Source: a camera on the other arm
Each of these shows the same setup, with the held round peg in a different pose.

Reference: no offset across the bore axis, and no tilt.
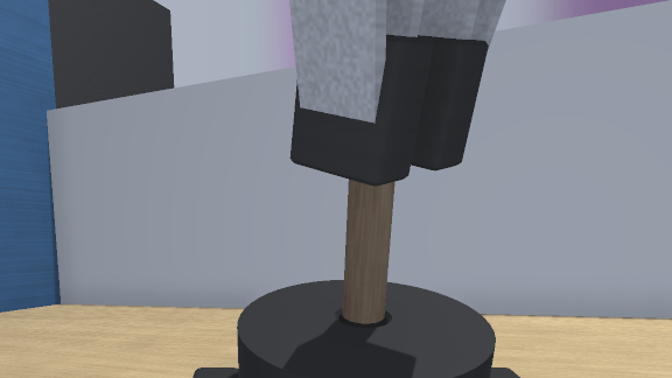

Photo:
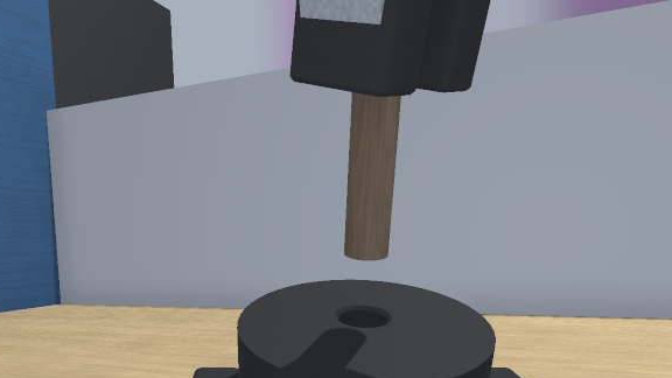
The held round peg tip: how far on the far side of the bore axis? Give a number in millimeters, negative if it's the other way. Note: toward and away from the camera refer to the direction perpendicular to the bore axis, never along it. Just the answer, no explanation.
-0.3
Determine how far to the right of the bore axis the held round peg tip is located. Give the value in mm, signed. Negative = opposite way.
-0.2

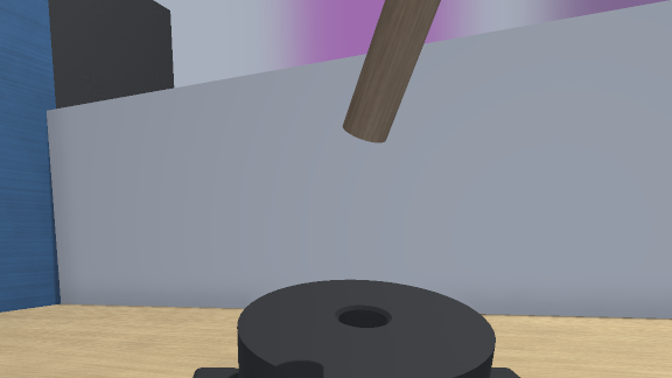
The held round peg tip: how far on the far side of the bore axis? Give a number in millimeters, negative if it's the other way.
2.0
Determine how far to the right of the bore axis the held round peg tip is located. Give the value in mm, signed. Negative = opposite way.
-1.3

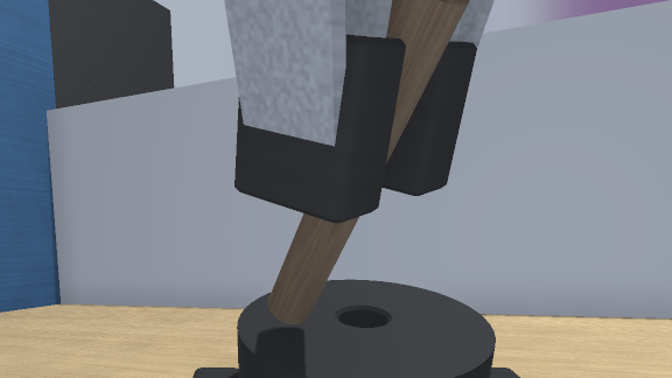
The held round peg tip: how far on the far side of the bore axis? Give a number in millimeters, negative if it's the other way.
-4.6
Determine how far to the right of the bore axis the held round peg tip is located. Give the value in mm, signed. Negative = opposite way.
-10.6

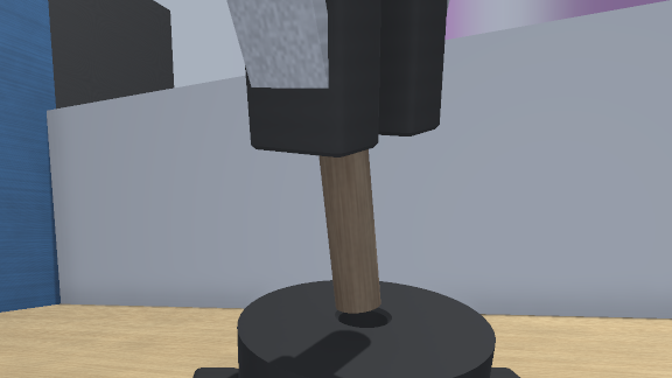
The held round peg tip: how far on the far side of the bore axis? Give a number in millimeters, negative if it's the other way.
-5.3
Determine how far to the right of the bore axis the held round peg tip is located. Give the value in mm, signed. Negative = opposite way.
-0.8

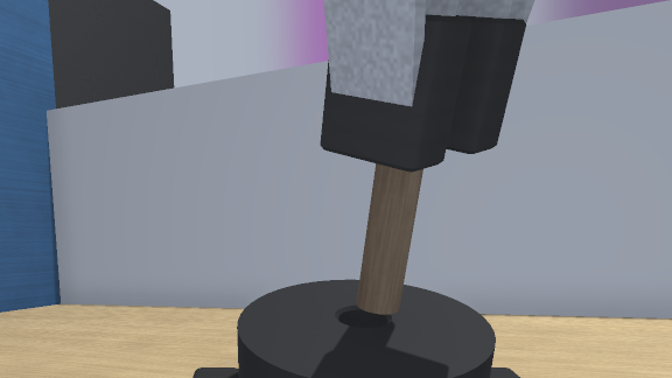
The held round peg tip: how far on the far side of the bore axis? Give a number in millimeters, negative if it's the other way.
-1.2
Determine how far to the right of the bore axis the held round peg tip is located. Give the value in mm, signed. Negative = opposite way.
1.9
